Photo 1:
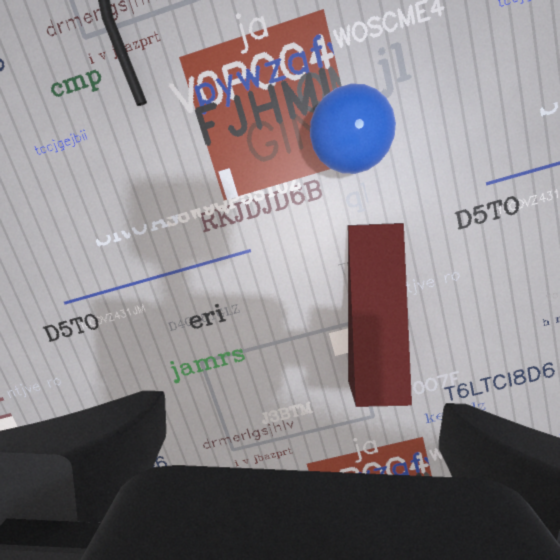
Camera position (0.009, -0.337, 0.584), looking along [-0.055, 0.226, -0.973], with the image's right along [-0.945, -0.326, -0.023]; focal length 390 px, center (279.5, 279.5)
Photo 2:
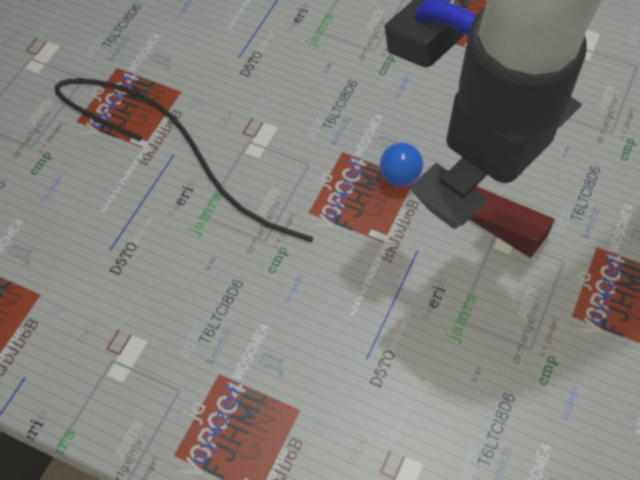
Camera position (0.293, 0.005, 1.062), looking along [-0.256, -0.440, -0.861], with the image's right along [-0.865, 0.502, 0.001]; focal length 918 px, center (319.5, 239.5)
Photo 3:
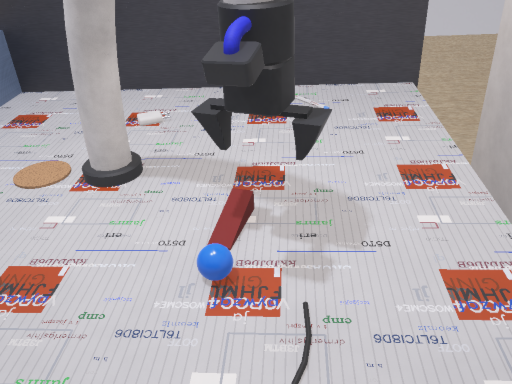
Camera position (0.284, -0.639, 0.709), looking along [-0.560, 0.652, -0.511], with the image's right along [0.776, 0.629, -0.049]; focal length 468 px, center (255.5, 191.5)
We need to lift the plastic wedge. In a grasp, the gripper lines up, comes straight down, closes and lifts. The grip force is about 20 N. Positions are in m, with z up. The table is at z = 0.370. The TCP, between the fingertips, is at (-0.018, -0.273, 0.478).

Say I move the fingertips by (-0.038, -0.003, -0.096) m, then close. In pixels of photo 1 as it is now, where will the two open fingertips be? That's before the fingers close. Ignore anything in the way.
(288, 331) and (441, 337)

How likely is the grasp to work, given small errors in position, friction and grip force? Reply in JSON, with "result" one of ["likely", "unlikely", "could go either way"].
{"result": "likely"}

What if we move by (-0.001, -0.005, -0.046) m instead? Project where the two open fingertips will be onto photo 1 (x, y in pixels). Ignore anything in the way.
(204, 341) and (405, 349)

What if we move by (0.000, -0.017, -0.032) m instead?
(203, 328) and (427, 337)

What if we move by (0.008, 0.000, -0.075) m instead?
(197, 323) and (368, 329)

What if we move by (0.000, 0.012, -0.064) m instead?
(201, 357) and (378, 365)

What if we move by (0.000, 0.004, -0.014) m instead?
(175, 399) and (420, 409)

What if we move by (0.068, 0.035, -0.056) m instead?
(40, 364) and (223, 371)

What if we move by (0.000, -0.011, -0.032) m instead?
(198, 343) and (420, 352)

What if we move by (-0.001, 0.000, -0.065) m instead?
(210, 336) and (389, 343)
